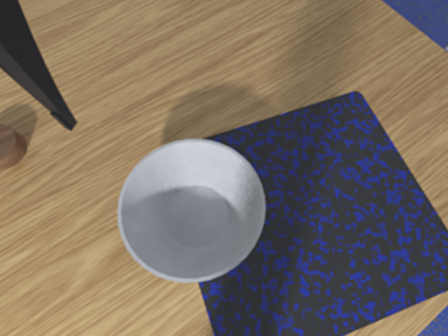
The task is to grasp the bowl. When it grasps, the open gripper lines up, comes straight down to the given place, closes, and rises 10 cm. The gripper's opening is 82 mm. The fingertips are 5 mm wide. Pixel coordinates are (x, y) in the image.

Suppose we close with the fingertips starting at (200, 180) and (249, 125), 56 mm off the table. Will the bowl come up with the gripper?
No
